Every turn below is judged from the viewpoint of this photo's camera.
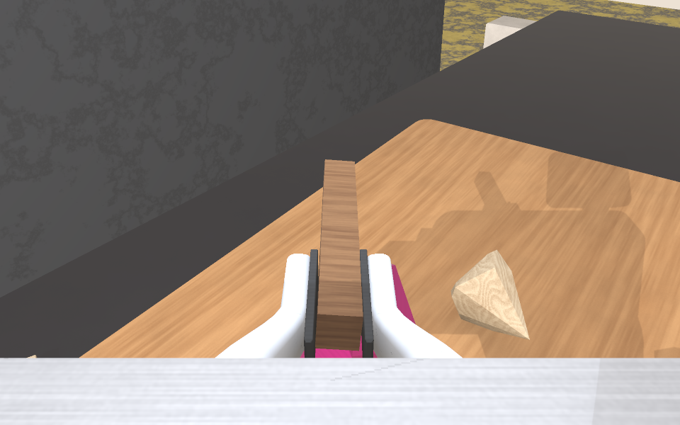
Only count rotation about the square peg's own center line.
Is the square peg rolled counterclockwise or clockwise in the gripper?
clockwise
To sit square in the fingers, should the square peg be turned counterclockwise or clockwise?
counterclockwise
